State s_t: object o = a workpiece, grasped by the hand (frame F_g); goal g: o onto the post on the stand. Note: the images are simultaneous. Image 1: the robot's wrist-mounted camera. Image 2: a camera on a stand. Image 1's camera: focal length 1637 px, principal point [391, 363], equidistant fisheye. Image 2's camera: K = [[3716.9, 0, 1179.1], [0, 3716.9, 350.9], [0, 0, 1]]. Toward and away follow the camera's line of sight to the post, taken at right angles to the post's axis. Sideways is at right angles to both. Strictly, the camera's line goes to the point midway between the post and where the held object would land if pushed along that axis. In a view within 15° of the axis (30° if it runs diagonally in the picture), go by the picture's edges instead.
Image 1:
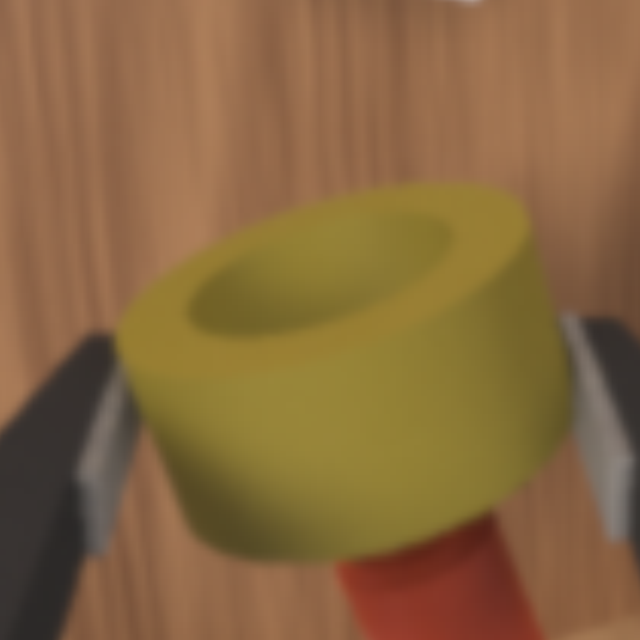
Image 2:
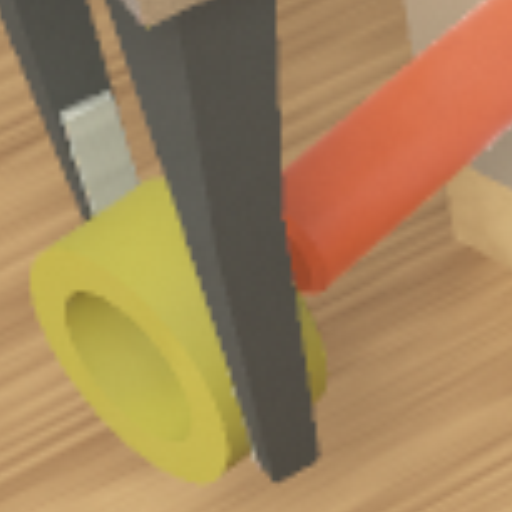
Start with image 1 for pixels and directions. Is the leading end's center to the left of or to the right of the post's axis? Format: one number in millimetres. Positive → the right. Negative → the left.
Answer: 0.1
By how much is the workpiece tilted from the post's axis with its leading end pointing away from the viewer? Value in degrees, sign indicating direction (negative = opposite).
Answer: 2
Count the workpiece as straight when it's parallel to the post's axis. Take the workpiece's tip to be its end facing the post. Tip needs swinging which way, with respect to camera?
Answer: Toward the camera.
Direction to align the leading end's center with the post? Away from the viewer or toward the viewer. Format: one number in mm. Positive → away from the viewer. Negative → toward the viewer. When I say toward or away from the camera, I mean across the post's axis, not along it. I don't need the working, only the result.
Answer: -0.2
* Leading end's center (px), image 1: [376, 447]
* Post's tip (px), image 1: [409, 528]
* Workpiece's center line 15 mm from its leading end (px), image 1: [330, 306]
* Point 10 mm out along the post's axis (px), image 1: [372, 441]
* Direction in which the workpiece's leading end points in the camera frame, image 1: [0.27, 0.87, 0.41]
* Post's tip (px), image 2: [275, 254]
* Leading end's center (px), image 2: [230, 293]
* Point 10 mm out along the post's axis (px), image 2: [226, 296]
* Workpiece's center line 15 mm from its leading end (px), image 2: [148, 353]
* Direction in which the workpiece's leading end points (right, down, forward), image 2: [0.61, -0.56, 0.57]
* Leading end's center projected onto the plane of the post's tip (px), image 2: [275, 255]
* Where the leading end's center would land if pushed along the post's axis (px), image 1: [410, 526]
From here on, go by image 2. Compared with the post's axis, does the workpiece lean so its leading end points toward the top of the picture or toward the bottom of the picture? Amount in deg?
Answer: Down, 4 degrees
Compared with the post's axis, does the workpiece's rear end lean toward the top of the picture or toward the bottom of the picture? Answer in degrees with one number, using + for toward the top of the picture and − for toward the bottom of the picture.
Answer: 4
